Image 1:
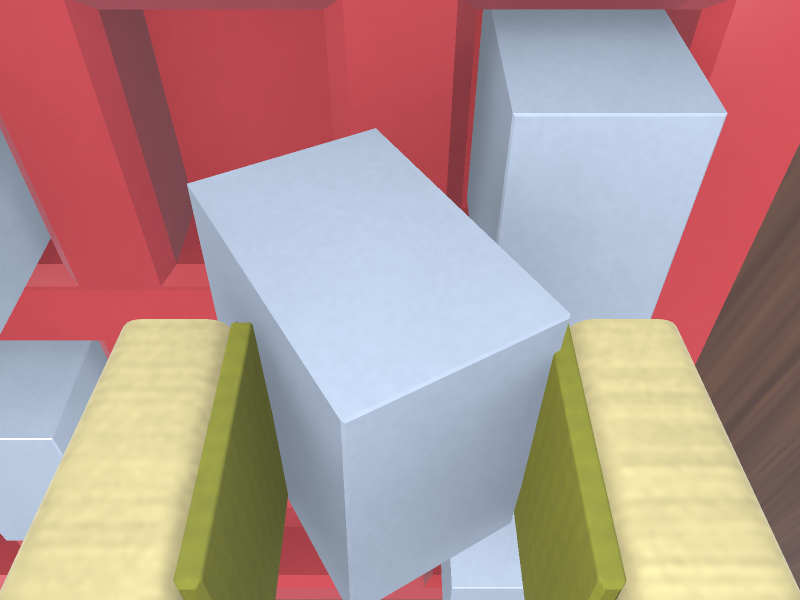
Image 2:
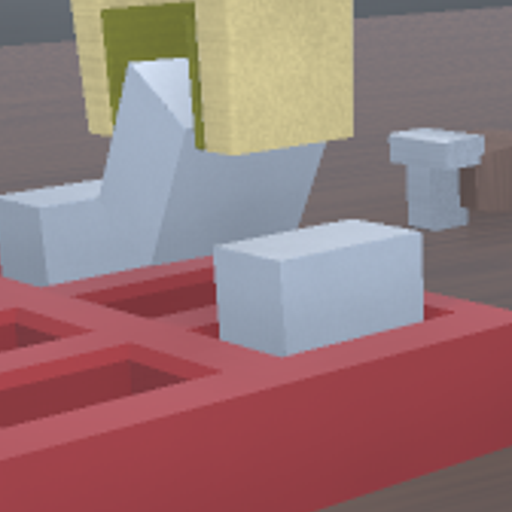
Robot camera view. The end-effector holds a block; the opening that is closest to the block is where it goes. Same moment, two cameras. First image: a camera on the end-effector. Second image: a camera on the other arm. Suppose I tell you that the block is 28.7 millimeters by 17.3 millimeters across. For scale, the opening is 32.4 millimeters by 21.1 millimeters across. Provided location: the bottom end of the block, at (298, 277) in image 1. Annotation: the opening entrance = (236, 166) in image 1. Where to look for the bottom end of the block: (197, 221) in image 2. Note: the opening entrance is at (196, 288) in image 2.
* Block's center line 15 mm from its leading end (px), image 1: (373, 381)
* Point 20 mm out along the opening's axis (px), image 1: (199, 298)
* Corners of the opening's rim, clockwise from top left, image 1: (91, 18), (321, 18), (342, 275), (173, 275)
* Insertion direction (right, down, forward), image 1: [0.00, -0.72, 0.70]
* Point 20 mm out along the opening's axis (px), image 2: (186, 173)
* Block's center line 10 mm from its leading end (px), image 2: (210, 173)
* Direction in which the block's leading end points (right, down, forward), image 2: [-0.31, 0.64, 0.70]
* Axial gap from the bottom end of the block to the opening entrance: 13 mm
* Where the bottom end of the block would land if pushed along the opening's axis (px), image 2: (203, 298)
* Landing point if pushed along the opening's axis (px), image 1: (310, 194)
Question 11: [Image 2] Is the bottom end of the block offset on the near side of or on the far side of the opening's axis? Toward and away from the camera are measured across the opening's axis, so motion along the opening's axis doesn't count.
Near side
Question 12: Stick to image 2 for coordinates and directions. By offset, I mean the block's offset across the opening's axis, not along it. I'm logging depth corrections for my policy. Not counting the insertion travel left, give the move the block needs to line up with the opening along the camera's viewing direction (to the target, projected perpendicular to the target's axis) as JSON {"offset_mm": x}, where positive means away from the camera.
{"offset_mm": 8}
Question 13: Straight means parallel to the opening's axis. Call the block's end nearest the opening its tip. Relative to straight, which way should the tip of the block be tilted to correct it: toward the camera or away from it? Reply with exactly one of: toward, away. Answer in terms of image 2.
toward
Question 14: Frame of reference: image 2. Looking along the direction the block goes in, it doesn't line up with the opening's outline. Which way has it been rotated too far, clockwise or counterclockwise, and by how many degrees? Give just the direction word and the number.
clockwise 1.8
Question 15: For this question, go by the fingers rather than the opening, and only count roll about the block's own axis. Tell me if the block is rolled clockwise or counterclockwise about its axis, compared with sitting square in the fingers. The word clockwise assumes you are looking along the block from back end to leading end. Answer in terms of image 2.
Clockwise
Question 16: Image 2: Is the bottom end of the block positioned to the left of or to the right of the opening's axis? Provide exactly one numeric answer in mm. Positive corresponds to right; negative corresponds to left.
1
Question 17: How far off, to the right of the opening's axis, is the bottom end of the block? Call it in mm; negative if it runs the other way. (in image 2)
1
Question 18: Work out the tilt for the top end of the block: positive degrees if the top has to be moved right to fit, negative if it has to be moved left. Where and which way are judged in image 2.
-16.5°
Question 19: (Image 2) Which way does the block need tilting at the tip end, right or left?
Right
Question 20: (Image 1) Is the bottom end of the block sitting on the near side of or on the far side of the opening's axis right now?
Far side
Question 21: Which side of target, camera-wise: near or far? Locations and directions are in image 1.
Far.
